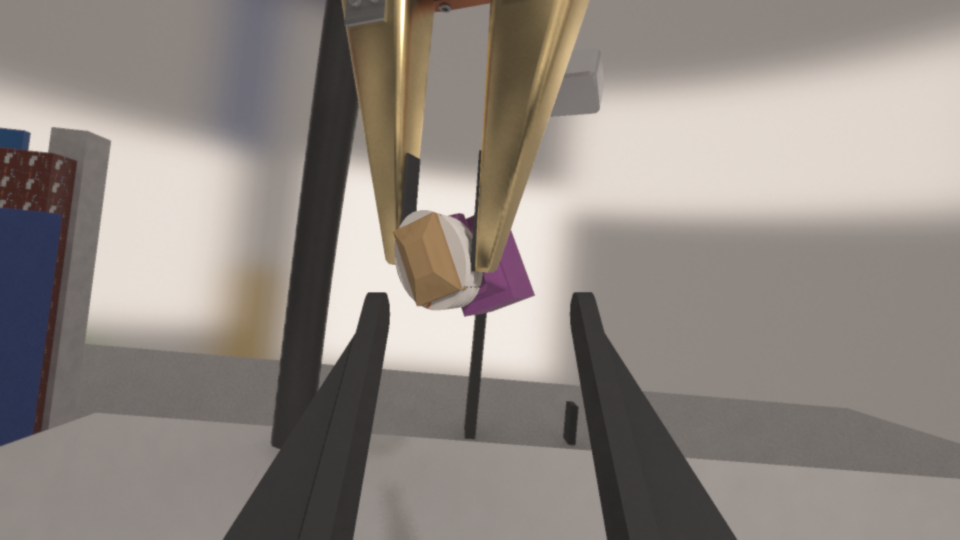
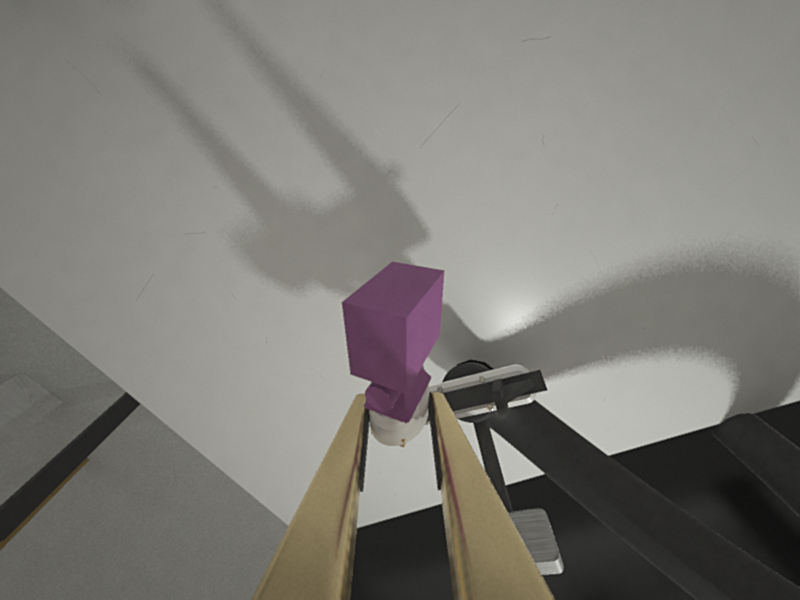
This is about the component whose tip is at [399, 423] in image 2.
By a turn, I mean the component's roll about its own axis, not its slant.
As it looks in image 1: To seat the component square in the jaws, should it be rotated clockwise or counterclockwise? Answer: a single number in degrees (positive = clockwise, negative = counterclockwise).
25

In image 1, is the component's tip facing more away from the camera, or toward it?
Toward

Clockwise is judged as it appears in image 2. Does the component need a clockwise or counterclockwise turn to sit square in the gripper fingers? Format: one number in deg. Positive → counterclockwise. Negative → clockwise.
25
